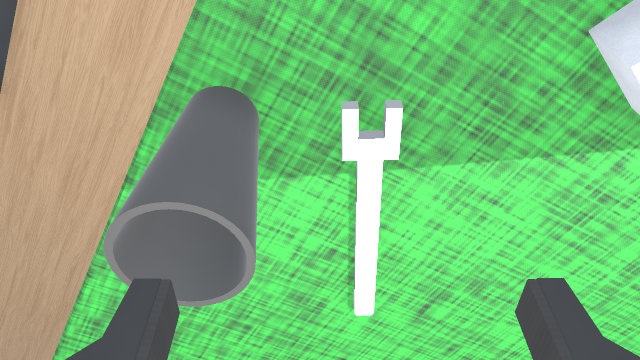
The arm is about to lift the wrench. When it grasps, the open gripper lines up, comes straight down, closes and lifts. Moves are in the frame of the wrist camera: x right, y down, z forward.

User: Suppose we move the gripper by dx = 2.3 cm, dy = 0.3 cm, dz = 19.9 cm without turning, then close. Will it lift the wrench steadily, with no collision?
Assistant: No.

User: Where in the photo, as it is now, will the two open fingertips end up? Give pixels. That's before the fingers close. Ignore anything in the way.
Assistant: [302, 227] and [430, 227]

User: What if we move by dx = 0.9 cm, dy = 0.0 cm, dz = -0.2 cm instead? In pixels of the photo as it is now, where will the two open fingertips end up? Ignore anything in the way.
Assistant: [211, 297] and [559, 296]

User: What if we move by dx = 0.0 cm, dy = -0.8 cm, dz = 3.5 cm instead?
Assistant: [208, 244] and [474, 244]

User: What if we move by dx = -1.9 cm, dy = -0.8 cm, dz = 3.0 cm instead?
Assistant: [140, 246] and [414, 246]

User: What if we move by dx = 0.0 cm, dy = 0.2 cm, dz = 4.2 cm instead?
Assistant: [214, 270] and [467, 270]

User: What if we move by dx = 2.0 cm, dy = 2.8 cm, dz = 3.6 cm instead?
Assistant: [274, 358] and [537, 358]

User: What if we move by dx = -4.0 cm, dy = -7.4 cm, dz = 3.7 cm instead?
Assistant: [82, 32] and [344, 32]
